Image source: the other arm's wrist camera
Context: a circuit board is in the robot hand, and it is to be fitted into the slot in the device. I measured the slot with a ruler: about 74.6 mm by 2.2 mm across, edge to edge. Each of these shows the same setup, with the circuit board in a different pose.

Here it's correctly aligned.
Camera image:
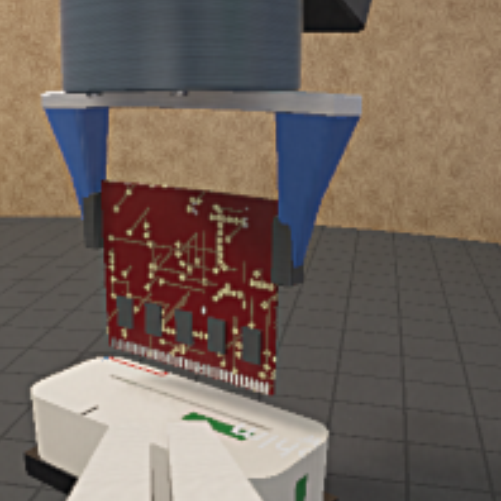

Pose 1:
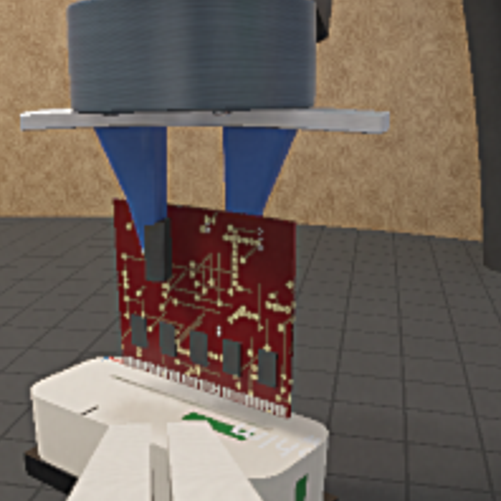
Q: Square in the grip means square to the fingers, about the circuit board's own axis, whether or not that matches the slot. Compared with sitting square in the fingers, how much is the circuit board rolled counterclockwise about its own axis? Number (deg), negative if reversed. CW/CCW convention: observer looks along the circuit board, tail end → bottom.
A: -18
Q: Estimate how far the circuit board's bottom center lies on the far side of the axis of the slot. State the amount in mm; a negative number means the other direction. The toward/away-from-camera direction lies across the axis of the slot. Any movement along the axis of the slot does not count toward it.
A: -6.2
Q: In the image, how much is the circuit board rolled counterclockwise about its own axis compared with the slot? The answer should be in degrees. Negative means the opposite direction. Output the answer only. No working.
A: -1
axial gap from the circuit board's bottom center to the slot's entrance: 7.5 mm

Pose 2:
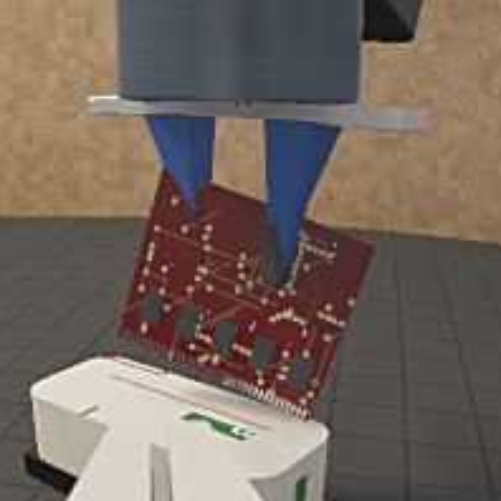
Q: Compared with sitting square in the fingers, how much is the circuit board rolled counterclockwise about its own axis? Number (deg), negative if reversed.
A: 16
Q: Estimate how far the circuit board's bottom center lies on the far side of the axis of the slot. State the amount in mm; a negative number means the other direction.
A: -5.0
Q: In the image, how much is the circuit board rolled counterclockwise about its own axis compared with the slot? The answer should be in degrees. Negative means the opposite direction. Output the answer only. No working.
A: 15
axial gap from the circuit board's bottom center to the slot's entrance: 11.5 mm

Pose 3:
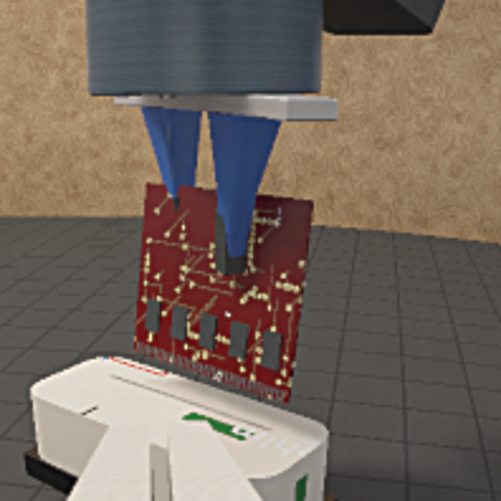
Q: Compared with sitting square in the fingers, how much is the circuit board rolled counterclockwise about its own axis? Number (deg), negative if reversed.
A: 16
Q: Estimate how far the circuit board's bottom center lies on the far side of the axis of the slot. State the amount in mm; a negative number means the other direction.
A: -5.3
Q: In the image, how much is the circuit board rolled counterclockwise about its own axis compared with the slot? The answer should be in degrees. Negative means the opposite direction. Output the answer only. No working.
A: -7
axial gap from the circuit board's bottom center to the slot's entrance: 12.4 mm

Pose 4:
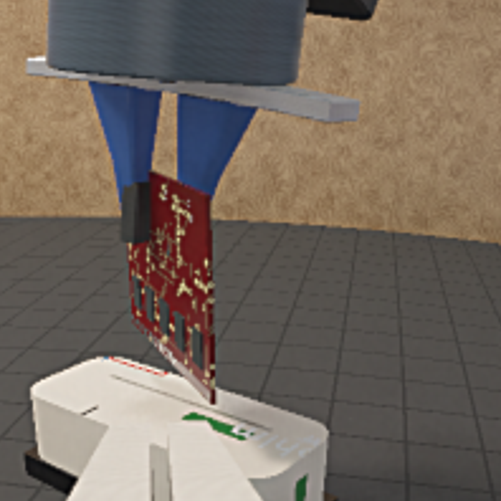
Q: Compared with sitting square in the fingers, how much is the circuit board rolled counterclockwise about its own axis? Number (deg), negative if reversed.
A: -28
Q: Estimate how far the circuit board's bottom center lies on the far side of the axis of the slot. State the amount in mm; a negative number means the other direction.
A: -6.4
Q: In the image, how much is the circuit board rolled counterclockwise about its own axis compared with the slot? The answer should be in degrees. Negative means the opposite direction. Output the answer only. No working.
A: -28
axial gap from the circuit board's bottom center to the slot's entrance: 18.9 mm

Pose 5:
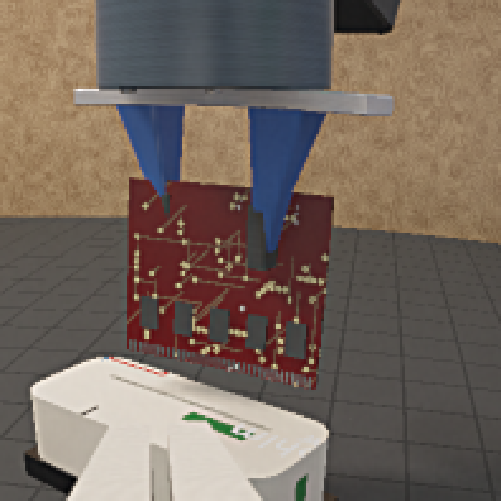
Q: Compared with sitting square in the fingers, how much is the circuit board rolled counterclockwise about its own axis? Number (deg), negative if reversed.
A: 12
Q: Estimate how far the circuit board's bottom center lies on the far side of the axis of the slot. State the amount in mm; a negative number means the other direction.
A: -1.0
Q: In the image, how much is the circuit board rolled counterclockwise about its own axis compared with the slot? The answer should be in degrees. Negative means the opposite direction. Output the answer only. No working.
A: 10
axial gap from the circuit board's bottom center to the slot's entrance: 13.4 mm

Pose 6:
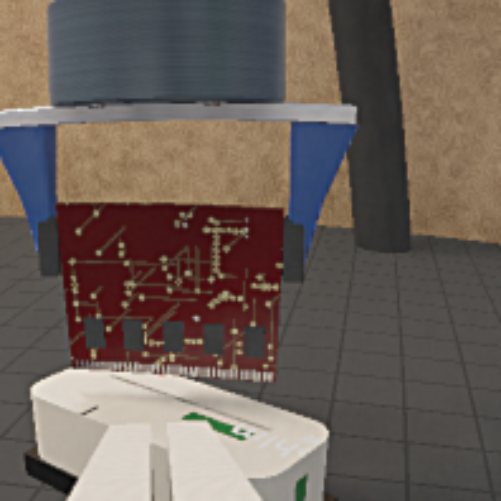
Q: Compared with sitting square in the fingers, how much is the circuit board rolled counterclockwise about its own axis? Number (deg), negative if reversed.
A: 0
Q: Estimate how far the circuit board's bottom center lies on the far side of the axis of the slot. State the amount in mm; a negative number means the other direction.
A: 4.1
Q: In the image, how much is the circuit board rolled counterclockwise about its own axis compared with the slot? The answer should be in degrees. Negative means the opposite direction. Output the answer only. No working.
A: 31
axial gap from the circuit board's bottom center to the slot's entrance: 8.7 mm

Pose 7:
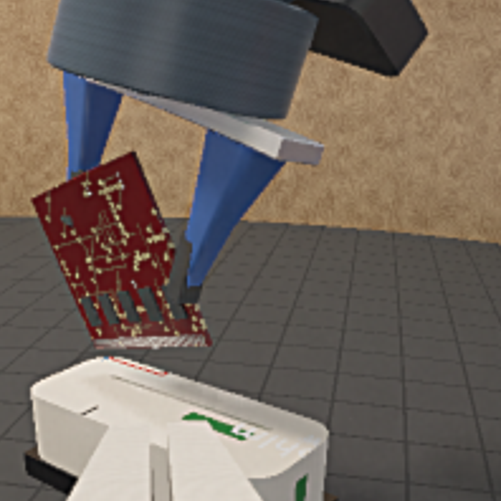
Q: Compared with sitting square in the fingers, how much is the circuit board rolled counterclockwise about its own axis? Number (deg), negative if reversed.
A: 6
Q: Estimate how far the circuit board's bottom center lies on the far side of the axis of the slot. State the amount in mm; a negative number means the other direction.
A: 0.0
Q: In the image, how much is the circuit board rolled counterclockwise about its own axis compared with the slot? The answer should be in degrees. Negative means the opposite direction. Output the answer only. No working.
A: -11
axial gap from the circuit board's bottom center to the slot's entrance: 21.1 mm
